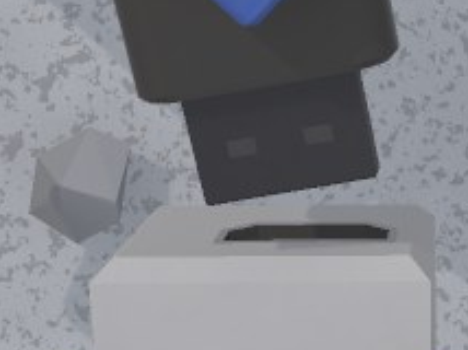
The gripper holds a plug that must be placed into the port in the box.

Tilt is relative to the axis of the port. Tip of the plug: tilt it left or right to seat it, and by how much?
Left by 9.9°
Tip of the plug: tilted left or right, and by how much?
Right by 9.9°
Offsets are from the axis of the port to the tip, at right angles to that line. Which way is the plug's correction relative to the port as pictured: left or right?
Right
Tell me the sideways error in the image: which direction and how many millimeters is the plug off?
Left, 1 mm
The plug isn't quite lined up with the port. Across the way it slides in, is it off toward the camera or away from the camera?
toward
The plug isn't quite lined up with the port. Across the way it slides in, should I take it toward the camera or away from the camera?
away
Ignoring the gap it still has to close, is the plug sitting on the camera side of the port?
Yes
